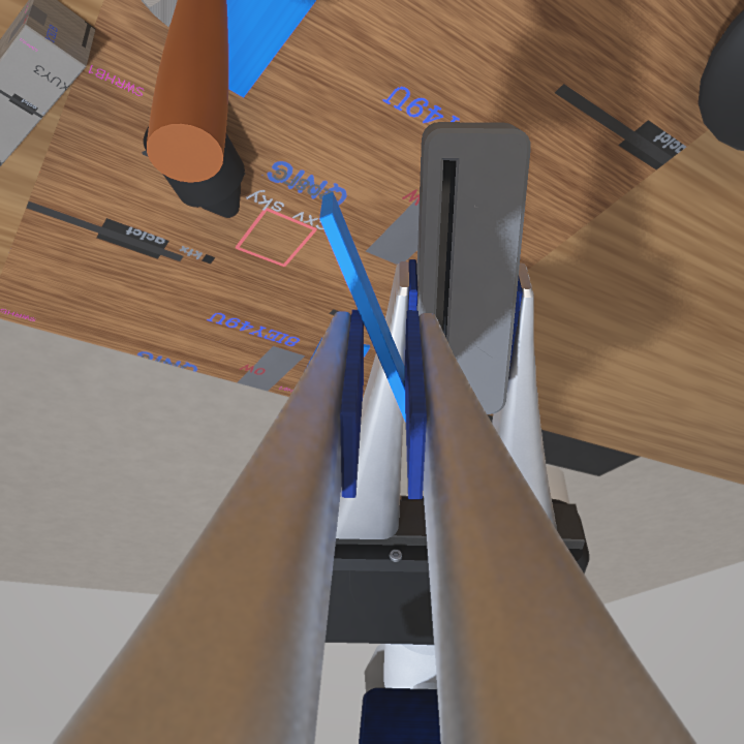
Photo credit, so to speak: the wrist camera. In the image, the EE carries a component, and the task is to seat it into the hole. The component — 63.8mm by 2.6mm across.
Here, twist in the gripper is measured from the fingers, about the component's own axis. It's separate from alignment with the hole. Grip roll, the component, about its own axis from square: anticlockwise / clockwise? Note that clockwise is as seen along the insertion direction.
Anticlockwise
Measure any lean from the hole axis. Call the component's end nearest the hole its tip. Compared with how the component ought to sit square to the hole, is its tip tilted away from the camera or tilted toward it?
Away from the camera
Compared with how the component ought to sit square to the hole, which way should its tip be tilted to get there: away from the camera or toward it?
Toward it
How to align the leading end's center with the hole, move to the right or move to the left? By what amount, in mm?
Right, 17.8 mm
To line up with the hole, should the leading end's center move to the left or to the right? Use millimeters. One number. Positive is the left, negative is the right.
-17.8
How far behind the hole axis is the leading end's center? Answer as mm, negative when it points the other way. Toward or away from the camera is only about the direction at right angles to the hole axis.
+0.4
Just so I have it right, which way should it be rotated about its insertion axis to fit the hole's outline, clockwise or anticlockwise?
Clockwise
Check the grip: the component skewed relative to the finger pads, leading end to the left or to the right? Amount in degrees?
Left, 4.0°
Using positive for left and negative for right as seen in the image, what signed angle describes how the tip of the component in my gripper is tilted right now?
4.5°
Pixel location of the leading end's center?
[378, 315]
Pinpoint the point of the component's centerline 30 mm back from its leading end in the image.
[386, 353]
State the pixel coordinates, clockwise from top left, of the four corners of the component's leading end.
[323, 196], [333, 192], [426, 420], [417, 424]
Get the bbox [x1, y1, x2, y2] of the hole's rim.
[432, 160, 456, 389]
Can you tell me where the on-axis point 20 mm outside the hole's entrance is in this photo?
[449, 307]
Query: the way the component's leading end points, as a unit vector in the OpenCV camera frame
[-0.05, -0.35, 0.94]
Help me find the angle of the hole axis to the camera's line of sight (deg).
17.8°
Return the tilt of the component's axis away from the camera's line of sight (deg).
16.0°
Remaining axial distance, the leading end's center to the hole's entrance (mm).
19.7 mm
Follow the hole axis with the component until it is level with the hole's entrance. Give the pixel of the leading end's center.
[379, 290]
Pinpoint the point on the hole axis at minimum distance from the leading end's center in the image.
[449, 306]
